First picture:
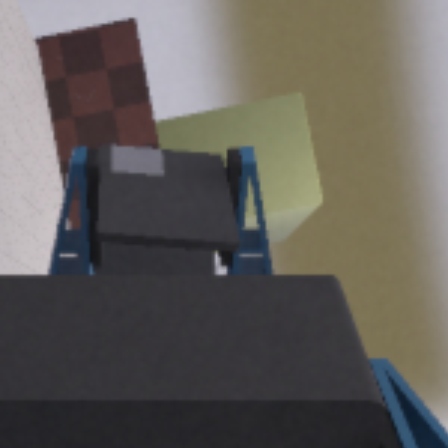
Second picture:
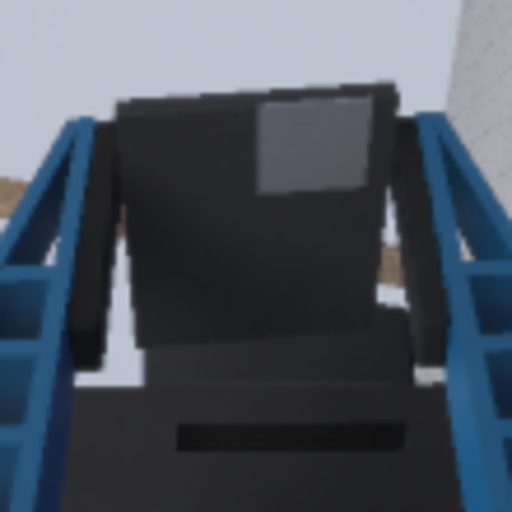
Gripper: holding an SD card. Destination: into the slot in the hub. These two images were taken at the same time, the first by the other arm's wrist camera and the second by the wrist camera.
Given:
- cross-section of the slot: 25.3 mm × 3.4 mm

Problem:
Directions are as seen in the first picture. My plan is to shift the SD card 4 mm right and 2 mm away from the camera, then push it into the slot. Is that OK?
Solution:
No. That move goes the wrong way. Tilt the SD card's rear end 3° away from the camera, pivoting on its leading end. Twist it 6° clockwise, as seen from its rear end. Move the SD card 4 mm left and 2 mm away from the camera. Then guide it straight in.

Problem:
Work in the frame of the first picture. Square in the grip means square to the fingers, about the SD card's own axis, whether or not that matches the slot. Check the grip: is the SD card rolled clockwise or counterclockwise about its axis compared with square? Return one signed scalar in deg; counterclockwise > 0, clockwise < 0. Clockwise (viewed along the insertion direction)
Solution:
6
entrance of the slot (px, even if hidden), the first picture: [144, 310]
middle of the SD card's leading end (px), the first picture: [168, 242]
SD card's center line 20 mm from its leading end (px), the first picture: [163, 183]
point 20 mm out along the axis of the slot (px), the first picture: [144, 243]
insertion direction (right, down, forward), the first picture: [-0.02, 0.60, -0.80]
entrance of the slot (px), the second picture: [292, 436]
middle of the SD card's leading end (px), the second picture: [253, 332]
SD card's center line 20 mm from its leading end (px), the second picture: [255, 195]
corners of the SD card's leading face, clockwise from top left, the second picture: [134, 333], [369, 314], [373, 331], [135, 350]
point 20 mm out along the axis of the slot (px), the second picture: [294, 330]
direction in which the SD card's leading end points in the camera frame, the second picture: [0.00, 0.74, 0.67]
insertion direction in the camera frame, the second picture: [0.02, 0.71, 0.70]
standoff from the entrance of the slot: 17 mm
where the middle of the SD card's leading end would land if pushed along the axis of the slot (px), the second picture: [254, 421]
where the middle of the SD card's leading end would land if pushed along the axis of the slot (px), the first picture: [171, 300]

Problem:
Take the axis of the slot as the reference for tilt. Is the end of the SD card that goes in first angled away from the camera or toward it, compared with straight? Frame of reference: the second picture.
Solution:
toward

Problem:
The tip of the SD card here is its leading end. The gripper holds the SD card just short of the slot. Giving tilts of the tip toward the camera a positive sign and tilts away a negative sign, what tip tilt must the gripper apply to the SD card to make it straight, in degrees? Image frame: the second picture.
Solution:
-3°
